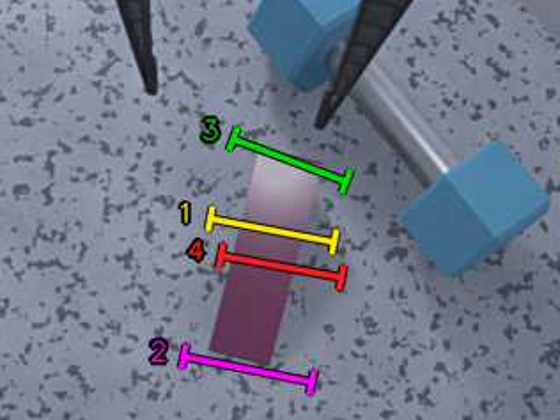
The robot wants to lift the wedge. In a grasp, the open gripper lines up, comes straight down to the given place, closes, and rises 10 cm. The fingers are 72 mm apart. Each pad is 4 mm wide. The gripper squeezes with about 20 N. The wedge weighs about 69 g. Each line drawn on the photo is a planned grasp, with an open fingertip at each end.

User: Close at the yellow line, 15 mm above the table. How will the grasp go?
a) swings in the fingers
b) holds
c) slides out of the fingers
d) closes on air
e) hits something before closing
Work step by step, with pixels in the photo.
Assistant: Open fingertips: (210, 218) and (334, 242)
Way in: clear.
The fingers overlap it by 10 mm from their tips.
Width at the pads: 35 mm
Once gripped, the pads press on it head-on.
Weight: about 69 g
Center of mass: (269, 236), 3 mm horizontally from the middle of where it's gripped
The pads can hold that.
Answer: b
